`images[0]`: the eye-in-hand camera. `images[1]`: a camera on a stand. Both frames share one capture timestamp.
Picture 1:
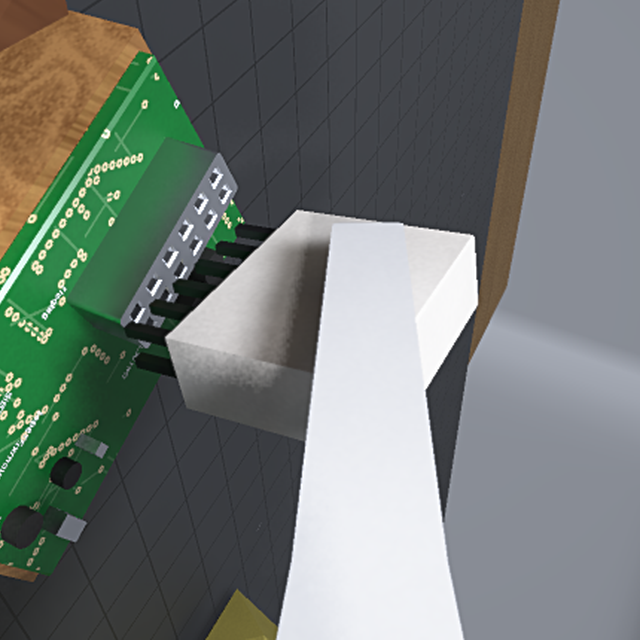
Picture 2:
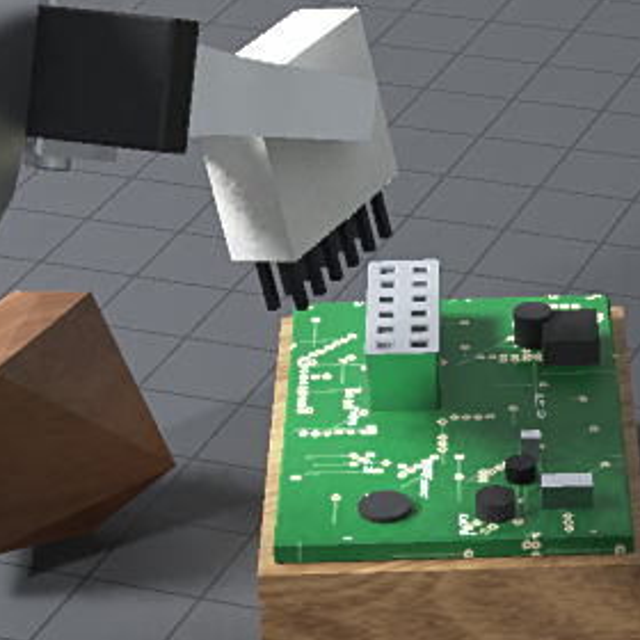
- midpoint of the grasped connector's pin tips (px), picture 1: (191,290)
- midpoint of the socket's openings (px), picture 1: (183,249)
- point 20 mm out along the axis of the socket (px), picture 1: (294,289)
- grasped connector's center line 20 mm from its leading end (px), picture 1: (315,315)
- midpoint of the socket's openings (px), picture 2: (402,305)
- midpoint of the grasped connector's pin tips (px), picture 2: (331,272)
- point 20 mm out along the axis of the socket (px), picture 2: (398,188)
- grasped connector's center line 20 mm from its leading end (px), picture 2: (300,150)
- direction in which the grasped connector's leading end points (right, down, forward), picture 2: [0.20, 0.89, 0.40]
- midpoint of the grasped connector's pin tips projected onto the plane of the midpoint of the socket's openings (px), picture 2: (334,333)
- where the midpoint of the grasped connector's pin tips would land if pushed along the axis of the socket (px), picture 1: (130,267)
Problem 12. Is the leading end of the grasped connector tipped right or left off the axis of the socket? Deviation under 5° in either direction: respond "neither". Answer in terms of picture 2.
right
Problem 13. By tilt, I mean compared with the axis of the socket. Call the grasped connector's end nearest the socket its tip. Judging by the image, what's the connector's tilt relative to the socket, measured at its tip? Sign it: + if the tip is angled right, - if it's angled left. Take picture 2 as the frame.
11°
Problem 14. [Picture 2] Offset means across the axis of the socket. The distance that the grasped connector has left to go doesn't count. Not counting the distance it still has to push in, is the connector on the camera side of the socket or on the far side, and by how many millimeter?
On the camera side, 8.4 mm.
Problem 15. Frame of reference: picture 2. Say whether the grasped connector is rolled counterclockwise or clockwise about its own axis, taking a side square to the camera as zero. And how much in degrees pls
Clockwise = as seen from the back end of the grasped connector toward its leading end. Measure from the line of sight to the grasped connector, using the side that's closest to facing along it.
36° clockwise
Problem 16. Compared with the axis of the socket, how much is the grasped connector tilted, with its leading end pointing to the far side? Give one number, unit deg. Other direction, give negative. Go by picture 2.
-5
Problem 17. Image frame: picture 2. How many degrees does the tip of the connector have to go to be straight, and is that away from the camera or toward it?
5°, away from the camera
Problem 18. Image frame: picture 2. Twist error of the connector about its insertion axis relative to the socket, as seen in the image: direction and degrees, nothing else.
clockwise 28°
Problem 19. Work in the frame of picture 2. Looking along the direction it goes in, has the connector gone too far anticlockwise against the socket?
No
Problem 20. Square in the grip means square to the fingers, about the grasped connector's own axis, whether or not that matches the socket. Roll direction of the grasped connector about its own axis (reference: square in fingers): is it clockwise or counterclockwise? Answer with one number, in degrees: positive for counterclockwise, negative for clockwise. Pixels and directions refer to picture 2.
0
